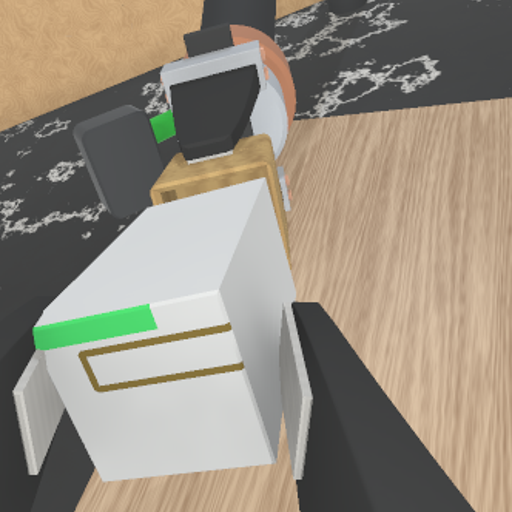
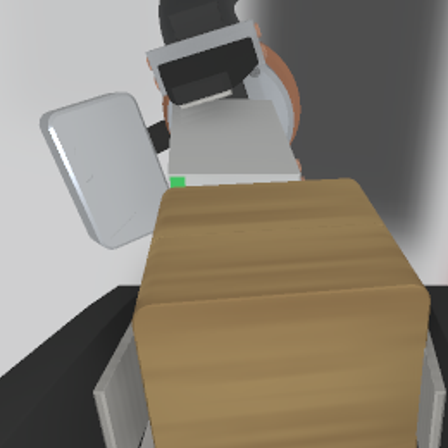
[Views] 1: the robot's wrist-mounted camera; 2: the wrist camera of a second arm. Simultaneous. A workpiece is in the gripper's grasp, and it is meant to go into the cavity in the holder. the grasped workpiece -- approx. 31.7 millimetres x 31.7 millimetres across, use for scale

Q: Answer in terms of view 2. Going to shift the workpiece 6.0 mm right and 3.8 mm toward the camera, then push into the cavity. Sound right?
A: Not yet. Tilt the workpiece's rear end 5.2° away from the camera, pivoting on its tip. Twist it 3.5° clockwise, as seen from its rear end. Then make that move, and slide it straight in.
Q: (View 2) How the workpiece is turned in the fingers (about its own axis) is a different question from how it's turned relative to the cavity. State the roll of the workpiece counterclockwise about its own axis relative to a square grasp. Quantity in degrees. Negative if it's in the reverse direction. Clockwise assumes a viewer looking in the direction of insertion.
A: 18.5
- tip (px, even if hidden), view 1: (222, 250)
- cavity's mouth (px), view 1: (222, 232)
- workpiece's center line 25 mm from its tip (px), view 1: (203, 291)
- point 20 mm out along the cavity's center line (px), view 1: (216, 256)
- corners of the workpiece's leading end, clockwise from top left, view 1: (149, 208), (264, 178), (294, 290), (187, 311)
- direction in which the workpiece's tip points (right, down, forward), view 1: [0.17, -0.44, 0.88]
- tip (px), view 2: (236, 233)
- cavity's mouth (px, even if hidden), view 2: (267, 271)
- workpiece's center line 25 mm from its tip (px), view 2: (230, 192)
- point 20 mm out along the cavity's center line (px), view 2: (261, 234)
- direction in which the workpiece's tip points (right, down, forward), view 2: [0.19, 0.55, -0.81]
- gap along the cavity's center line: 31.1 mm
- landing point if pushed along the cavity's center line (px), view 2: (240, 290)
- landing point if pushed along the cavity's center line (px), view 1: (230, 212)
